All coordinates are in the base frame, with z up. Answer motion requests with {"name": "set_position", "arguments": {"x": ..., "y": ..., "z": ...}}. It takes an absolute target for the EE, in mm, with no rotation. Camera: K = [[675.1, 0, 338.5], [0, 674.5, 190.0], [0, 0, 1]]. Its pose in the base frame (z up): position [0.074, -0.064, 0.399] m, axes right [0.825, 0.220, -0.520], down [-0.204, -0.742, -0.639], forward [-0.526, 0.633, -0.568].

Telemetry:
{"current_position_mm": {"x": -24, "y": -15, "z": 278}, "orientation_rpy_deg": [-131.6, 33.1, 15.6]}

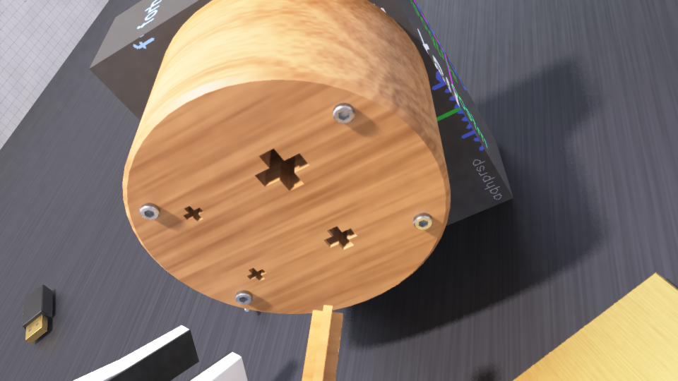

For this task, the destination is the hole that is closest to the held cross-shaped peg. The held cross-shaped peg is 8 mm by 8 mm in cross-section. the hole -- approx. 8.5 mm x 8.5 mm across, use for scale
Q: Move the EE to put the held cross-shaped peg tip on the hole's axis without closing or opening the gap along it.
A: {"name": "set_position", "arguments": {"x": -21, "y": -14, "z": 277}}

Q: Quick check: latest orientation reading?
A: [-131.6, 33.1, 15.6]

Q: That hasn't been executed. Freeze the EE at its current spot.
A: {"name": "set_position", "arguments": {"x": -24, "y": -15, "z": 278}}
